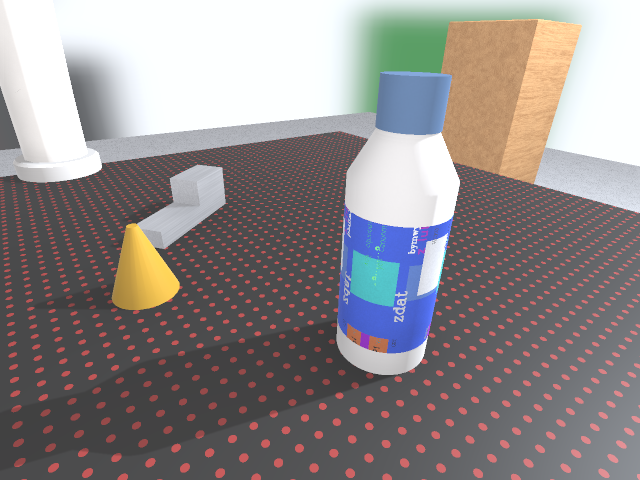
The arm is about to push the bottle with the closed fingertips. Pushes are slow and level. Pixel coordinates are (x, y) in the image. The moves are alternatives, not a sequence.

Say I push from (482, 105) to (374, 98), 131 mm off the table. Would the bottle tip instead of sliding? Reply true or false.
true

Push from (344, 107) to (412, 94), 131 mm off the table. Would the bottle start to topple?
Yes.

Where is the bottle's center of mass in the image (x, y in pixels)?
(392, 249)
